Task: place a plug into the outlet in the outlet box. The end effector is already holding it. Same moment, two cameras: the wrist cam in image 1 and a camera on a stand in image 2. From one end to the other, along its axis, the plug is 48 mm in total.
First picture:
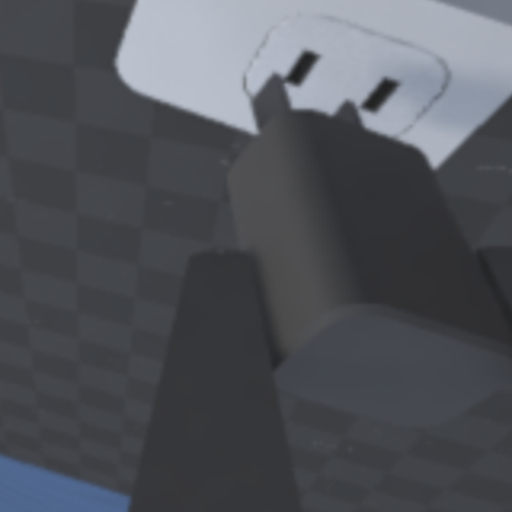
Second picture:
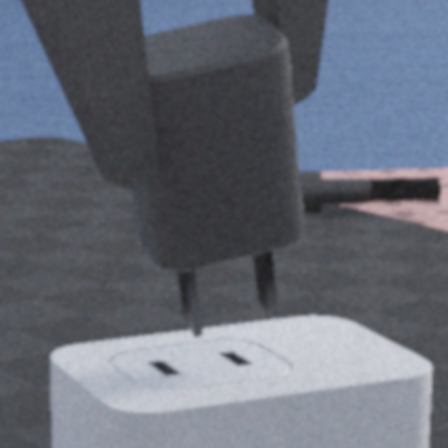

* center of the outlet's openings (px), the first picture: x=340, y=82
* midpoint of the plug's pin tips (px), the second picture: x=231, y=319
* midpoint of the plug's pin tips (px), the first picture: x=301, y=100
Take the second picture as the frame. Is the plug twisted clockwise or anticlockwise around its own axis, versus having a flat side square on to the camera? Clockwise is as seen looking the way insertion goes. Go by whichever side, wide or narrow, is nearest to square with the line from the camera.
anticlockwise
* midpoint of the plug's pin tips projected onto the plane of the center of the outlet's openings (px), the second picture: x=230, y=358
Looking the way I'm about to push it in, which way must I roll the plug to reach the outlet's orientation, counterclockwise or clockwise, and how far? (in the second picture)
Counterclockwise, 10°.
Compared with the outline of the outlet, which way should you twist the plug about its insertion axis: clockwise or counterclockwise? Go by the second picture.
Twist it counterclockwise.
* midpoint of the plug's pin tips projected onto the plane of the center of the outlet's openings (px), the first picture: x=305, y=71
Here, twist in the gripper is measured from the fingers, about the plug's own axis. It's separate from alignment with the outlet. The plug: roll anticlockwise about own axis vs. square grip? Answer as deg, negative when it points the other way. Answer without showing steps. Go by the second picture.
-27
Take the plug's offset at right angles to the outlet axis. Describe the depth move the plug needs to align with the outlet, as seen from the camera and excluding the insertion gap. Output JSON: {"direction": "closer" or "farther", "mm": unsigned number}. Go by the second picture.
{"direction": "closer", "mm": 2.7}
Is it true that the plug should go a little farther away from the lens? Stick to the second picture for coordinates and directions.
No
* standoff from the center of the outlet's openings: 6.7 mm
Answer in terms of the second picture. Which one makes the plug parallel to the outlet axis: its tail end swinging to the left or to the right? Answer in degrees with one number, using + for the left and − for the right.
-7
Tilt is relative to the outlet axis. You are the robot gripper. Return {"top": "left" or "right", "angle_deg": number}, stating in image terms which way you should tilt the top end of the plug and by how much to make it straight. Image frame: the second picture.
{"top": "right", "angle_deg": 7}
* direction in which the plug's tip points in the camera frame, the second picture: [0.17, 0.86, 0.49]
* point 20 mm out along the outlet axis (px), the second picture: x=201, y=243
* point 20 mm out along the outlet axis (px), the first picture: x=331, y=176
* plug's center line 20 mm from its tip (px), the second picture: x=218, y=211
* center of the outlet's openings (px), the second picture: x=200, y=363
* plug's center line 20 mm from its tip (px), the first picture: x=331, y=192
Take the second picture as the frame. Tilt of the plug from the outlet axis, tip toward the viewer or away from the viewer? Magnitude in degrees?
15 degrees away
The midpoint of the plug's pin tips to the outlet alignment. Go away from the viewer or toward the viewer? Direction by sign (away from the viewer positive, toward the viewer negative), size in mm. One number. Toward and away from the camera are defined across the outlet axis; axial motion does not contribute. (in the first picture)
1.8
